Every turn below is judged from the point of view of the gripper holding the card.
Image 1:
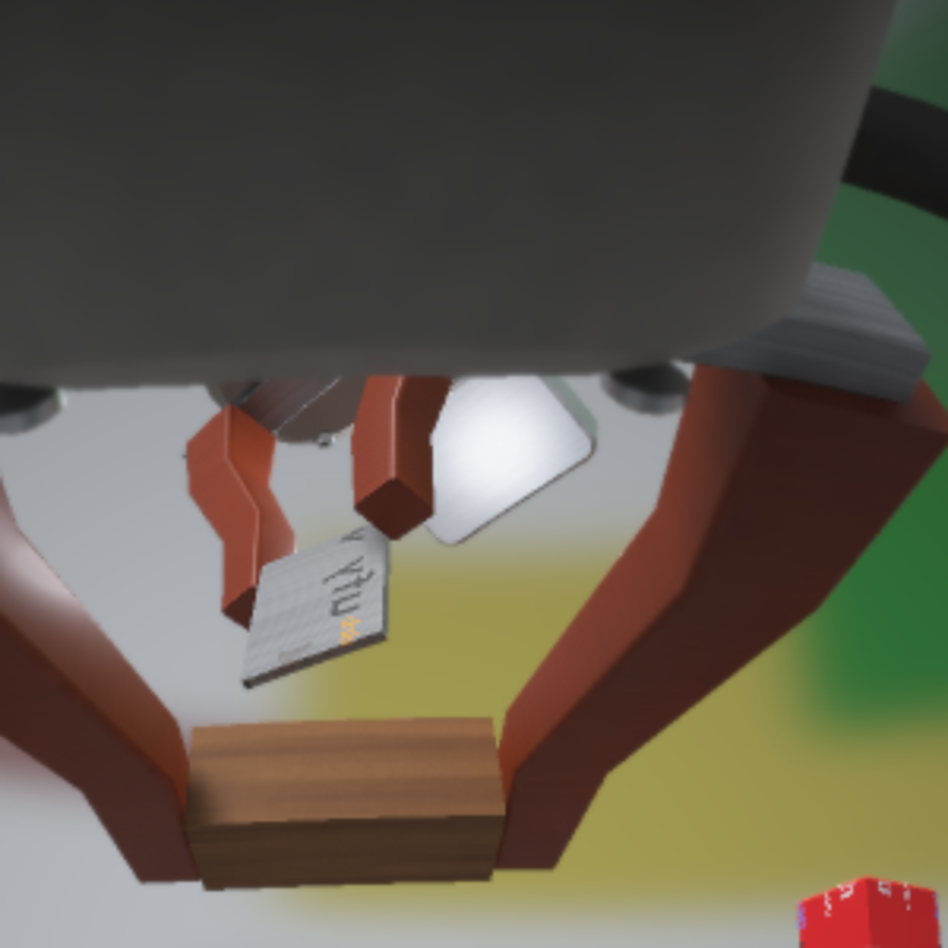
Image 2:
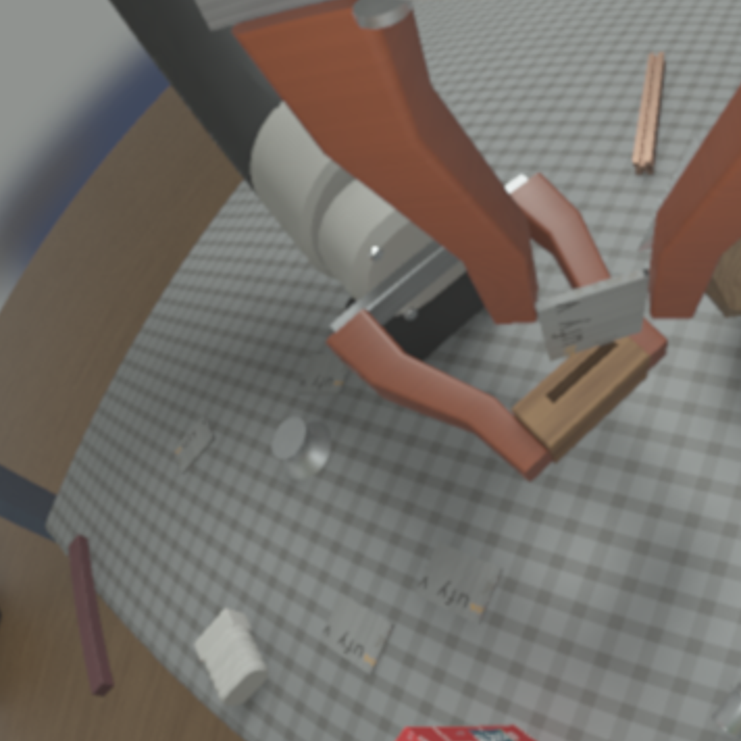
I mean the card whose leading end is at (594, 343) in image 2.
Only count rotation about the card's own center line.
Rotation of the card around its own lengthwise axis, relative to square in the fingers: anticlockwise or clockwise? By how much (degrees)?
anticlockwise, 17°
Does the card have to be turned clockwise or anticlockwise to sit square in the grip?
clockwise
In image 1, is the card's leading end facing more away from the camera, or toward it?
toward
